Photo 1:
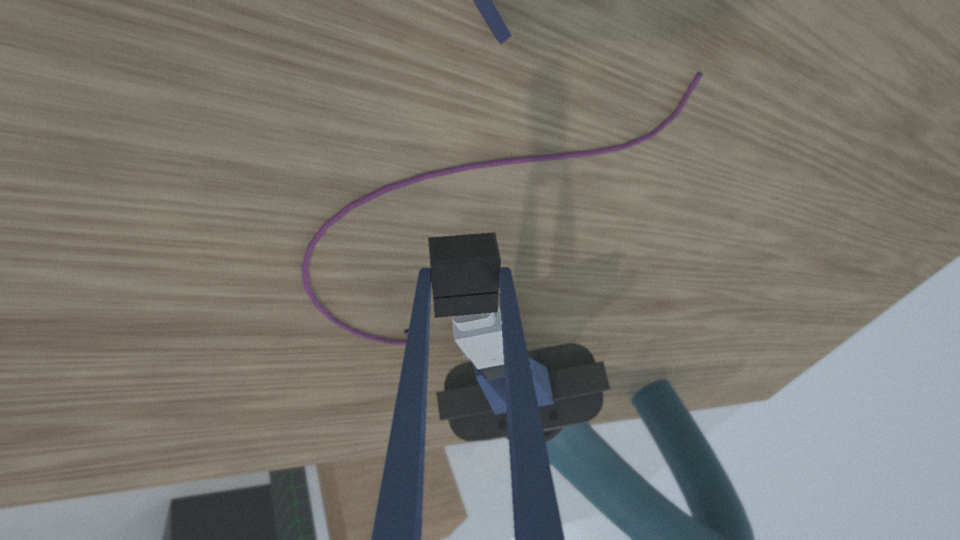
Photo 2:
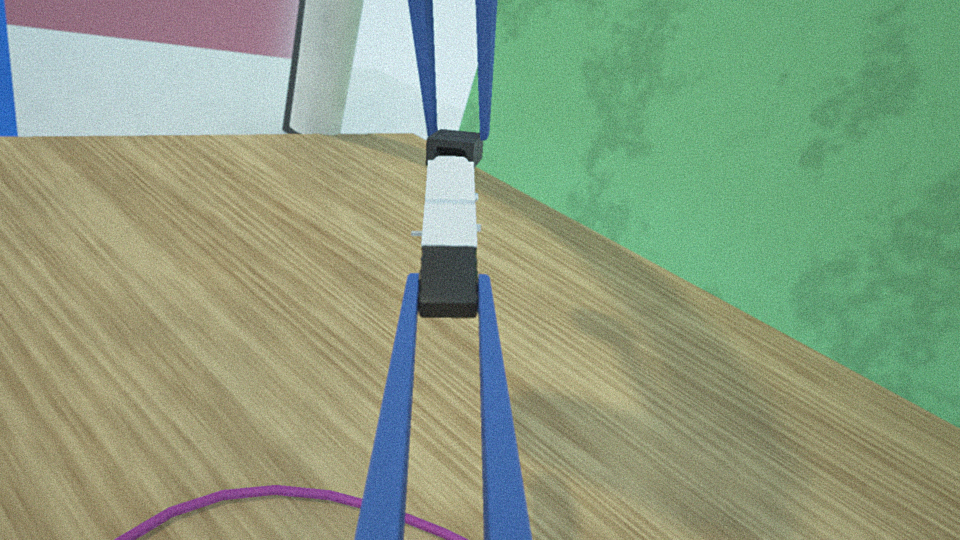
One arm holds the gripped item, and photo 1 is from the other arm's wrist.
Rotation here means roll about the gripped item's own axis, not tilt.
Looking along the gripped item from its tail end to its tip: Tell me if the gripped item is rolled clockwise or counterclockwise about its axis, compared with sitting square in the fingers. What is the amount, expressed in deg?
0°
